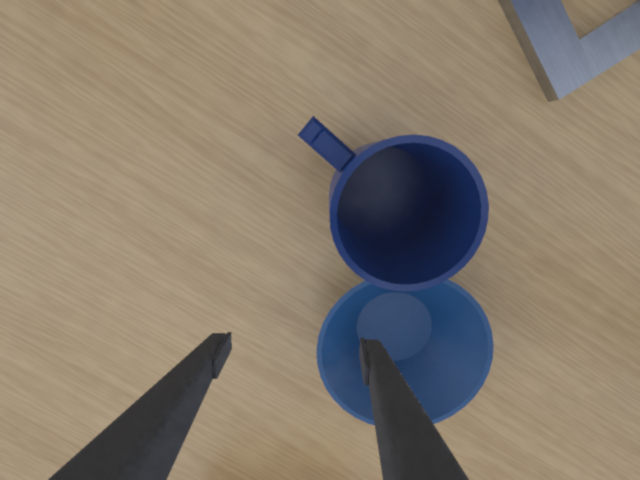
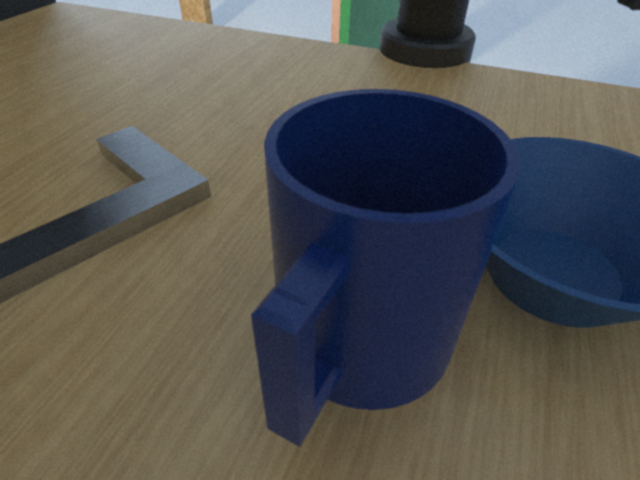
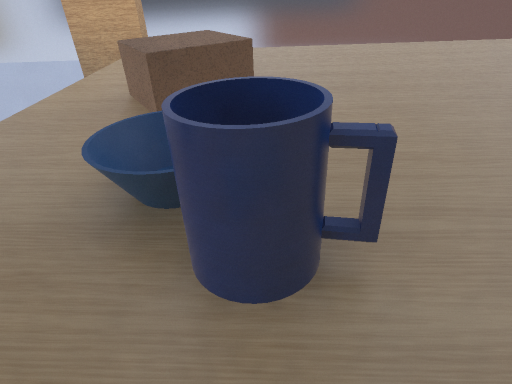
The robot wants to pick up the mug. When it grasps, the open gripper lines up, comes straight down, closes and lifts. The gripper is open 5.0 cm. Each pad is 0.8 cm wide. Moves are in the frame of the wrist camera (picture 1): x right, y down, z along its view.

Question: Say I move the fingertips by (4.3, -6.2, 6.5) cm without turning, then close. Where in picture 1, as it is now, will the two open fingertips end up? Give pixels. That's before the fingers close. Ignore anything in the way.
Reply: (334, 199) and (422, 203)

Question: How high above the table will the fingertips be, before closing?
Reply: 5.5 cm

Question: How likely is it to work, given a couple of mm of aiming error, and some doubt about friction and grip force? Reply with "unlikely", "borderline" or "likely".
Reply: unlikely

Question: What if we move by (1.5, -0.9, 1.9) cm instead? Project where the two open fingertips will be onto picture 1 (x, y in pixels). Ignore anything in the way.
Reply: (276, 308) and (389, 313)

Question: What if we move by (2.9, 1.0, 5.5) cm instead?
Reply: (309, 330) and (402, 334)

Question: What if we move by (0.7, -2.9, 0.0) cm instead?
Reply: (249, 266) and (377, 271)

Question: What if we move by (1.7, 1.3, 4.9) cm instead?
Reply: (286, 339) and (381, 343)

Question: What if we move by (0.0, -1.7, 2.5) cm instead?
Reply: (245, 287) and (353, 292)

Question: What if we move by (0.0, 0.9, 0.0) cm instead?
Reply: (232, 364) and (360, 369)

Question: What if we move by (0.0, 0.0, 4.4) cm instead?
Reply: (252, 317) and (350, 321)

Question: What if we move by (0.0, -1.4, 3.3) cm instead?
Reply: (248, 291) and (352, 295)
